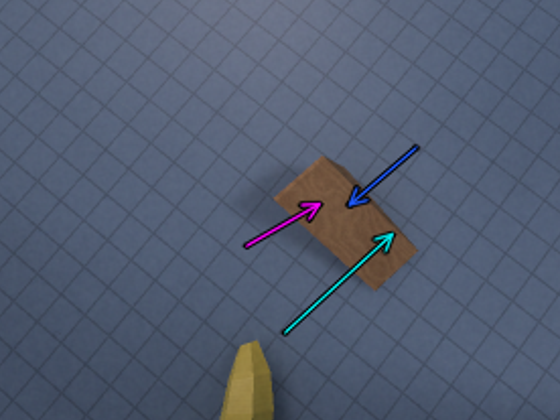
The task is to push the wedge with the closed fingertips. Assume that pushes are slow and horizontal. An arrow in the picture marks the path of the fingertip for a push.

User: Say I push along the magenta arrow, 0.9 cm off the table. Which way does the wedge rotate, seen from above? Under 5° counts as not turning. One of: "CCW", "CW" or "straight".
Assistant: CW
